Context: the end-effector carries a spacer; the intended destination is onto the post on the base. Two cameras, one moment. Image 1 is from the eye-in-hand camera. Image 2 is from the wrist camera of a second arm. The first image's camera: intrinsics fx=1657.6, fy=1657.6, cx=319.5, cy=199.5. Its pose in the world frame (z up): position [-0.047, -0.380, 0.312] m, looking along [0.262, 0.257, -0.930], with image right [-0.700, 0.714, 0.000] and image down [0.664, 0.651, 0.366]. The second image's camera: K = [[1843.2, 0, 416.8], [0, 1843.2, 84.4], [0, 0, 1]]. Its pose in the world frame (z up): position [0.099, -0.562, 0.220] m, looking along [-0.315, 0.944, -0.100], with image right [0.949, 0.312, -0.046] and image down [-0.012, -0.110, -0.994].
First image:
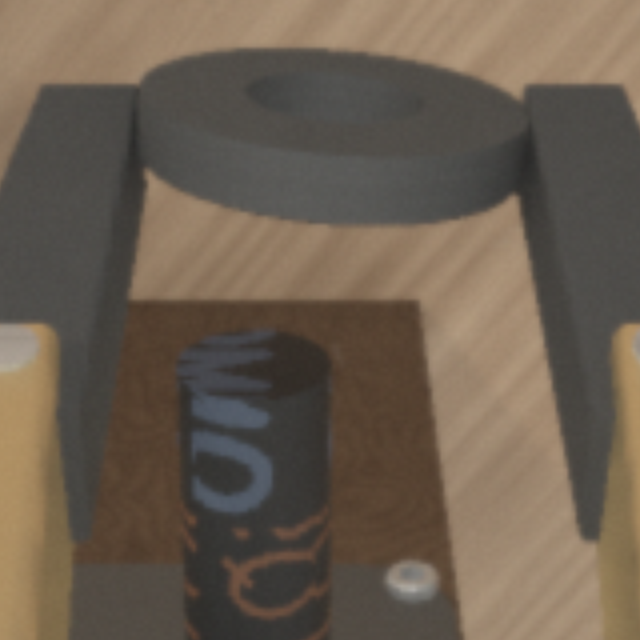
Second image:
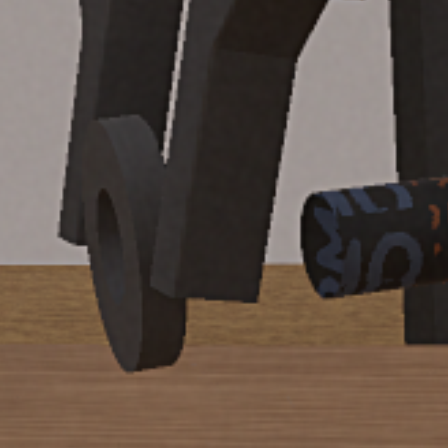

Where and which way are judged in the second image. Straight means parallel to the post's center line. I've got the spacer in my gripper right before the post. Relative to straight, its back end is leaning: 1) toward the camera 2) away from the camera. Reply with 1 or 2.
2

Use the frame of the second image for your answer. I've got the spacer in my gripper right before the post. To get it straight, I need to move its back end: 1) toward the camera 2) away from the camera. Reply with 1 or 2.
1

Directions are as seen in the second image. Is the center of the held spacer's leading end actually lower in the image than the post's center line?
No

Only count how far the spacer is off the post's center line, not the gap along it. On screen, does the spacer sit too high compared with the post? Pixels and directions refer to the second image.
Yes

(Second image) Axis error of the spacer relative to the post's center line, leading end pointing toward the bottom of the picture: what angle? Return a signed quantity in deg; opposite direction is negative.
-1

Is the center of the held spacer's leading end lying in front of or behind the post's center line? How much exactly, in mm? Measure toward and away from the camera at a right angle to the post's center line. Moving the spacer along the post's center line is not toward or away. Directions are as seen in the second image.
Behind, 6.4 mm
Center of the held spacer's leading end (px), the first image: (329, 160)
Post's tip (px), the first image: (253, 363)
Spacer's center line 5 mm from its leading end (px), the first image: (333, 105)
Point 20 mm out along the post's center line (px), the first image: (250, 162)
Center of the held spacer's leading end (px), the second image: (153, 239)
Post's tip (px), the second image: (320, 245)
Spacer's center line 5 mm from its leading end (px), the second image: (116, 245)
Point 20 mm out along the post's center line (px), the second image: (179, 264)
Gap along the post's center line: 21.1 mm
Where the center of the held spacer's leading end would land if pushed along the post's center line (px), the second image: (299, 221)
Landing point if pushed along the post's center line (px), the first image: (328, 375)

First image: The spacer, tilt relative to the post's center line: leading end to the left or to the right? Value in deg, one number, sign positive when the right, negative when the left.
-5

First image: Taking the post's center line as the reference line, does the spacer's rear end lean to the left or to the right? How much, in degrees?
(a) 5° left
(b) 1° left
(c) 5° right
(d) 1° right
c

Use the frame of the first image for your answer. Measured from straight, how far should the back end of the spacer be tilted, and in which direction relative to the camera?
2°, toward the camera

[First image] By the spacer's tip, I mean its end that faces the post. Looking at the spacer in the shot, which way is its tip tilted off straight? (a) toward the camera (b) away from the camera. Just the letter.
a
